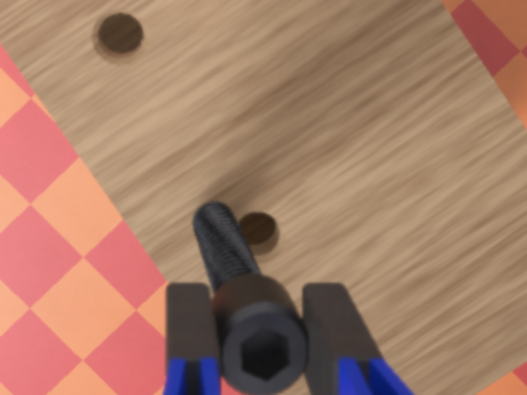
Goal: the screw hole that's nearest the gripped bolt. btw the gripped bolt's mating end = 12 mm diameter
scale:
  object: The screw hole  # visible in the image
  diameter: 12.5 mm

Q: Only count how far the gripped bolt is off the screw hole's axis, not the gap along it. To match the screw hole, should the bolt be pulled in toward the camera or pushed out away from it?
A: Pushed out
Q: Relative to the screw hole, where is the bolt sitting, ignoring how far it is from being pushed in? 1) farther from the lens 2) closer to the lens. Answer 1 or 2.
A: 2
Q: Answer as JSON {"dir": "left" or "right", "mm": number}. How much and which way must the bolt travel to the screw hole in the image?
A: {"dir": "right", "mm": 10.9}
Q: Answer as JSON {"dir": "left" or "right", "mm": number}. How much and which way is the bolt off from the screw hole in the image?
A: {"dir": "left", "mm": 10.9}
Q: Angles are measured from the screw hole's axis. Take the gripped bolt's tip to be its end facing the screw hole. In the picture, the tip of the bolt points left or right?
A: left
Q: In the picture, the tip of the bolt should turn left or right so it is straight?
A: right
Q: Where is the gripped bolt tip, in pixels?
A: (213, 221)
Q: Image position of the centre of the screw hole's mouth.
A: (258, 236)
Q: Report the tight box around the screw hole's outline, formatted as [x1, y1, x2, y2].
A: [235, 213, 281, 258]
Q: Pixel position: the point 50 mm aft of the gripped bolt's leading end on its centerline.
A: (258, 337)
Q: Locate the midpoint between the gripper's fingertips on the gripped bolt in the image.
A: (255, 327)
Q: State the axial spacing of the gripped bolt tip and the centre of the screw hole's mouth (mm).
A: 1.9 mm
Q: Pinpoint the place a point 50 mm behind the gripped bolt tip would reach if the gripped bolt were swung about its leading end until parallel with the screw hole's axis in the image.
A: (235, 343)
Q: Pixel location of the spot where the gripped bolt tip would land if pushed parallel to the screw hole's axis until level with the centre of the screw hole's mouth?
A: (212, 218)
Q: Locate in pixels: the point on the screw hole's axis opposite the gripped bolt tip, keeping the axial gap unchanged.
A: (259, 239)
